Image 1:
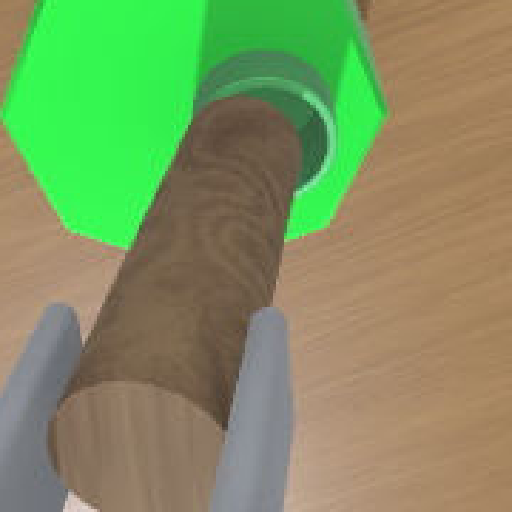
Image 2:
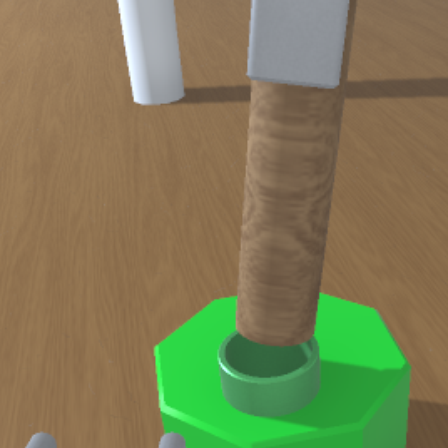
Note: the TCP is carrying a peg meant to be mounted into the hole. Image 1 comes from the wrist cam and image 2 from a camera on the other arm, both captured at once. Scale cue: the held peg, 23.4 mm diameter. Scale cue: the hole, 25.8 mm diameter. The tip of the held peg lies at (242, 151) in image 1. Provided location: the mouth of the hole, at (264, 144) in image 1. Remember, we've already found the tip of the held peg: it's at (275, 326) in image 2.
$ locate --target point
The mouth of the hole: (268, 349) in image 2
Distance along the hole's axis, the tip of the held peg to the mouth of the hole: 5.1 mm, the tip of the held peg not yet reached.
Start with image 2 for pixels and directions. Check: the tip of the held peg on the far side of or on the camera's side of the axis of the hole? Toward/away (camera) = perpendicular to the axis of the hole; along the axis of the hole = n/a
Far side
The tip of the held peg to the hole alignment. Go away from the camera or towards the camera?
Towards
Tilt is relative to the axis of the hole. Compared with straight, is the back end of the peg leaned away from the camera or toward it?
Away from the camera
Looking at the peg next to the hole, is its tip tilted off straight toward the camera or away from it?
Its tip is tilted off toward the camera.
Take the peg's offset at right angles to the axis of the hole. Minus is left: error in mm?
2 mm
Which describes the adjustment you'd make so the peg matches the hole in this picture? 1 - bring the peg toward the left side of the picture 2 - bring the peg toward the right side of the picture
1
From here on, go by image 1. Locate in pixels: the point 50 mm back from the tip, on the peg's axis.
(196, 286)
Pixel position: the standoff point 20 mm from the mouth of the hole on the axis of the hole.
(268, 199)
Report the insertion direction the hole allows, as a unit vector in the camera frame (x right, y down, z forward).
[-0.14, -0.51, 0.85]
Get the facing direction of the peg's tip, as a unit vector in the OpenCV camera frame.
[0.00, -0.40, 0.92]
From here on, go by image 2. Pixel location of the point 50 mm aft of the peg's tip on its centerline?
(291, 157)
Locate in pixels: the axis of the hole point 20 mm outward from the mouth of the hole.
(263, 291)
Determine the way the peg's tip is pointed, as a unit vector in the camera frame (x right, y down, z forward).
[-0.09, 0.89, 0.46]
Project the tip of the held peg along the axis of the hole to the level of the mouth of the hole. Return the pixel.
(276, 340)
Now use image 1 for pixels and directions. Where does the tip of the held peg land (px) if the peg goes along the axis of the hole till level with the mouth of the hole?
(241, 138)
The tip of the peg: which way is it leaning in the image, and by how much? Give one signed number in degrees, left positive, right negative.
-8°
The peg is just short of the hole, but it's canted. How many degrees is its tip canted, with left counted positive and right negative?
-8°
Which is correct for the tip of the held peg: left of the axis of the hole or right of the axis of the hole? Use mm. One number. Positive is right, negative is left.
-5
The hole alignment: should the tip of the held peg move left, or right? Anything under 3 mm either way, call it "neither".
Right
